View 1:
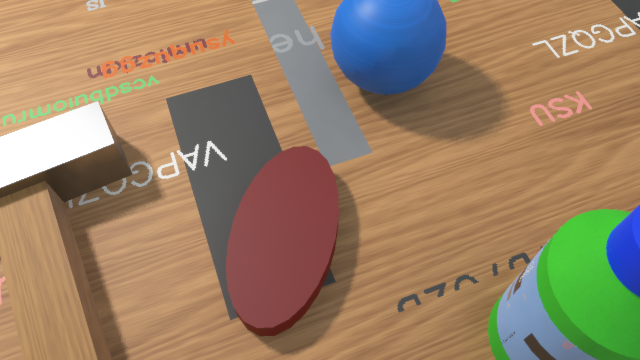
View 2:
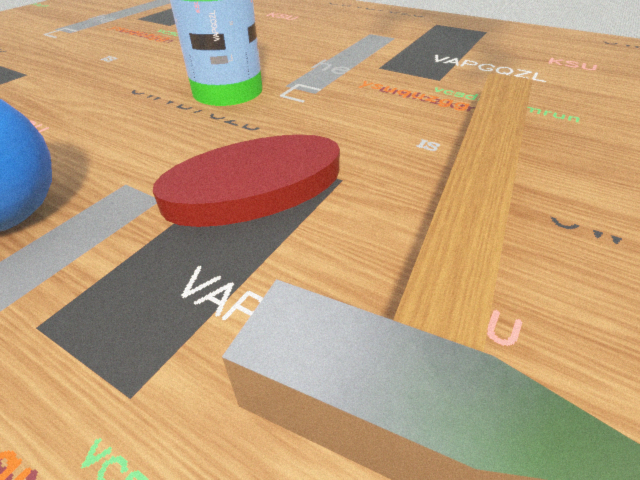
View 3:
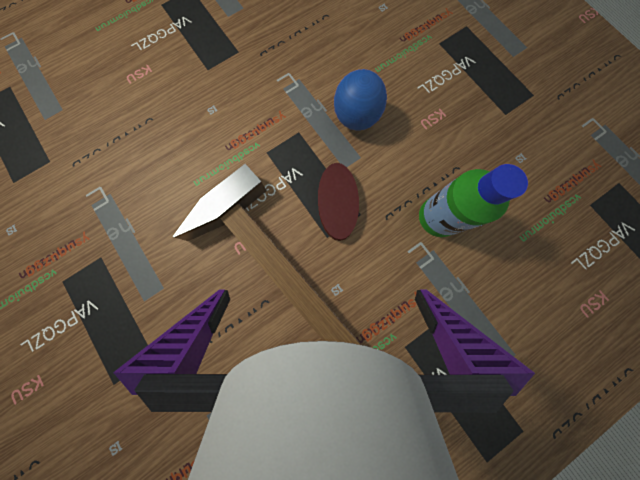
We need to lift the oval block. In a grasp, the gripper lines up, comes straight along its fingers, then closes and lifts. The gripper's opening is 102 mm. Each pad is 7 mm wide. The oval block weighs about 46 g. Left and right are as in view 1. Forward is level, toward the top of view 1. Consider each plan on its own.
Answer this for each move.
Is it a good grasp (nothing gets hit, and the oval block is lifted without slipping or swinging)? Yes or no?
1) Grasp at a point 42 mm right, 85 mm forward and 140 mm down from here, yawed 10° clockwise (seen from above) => Yes
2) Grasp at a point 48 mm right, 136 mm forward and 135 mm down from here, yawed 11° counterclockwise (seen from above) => No
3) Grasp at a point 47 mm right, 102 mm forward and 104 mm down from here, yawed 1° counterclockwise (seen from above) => No
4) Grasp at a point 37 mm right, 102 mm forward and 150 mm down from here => No
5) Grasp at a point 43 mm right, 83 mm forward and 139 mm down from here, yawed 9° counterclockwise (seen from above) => Yes
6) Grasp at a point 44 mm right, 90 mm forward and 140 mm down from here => Yes
